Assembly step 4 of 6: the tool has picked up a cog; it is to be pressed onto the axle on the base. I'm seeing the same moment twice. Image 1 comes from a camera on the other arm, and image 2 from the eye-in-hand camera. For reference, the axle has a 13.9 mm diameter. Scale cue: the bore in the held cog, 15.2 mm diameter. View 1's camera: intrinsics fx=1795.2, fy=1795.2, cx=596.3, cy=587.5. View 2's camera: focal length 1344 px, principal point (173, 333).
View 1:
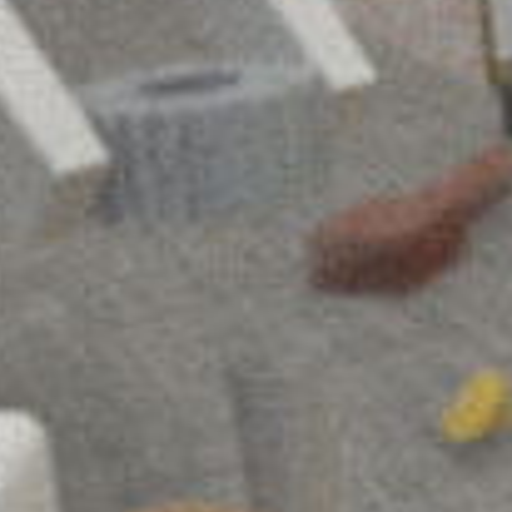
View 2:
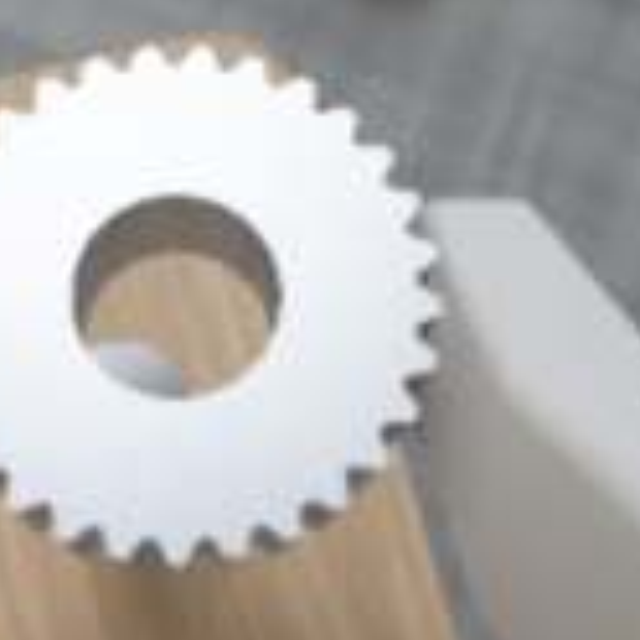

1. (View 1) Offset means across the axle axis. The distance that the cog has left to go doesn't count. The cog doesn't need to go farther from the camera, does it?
Yes, it does.

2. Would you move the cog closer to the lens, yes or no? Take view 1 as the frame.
No

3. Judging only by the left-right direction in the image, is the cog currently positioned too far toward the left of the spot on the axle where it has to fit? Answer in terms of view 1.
Yes

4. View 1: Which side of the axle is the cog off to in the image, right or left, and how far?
Left, 4.1 mm

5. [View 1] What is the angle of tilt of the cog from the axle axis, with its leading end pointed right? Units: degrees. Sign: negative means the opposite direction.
-1.1
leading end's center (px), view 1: (206, 189)
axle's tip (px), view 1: (269, 361)
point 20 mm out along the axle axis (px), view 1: (244, 232)
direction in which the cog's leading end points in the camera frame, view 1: [0.08, 0.89, 0.45]
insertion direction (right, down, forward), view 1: [0.09, 0.88, 0.47]
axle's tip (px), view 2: (122, 409)
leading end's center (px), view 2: (177, 343)
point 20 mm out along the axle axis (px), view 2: (118, 365)
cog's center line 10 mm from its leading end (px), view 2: (176, 311)
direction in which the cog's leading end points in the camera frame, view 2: [0.01, 0.24, 0.97]
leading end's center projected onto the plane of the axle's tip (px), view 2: (171, 408)
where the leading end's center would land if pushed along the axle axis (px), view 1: (243, 372)
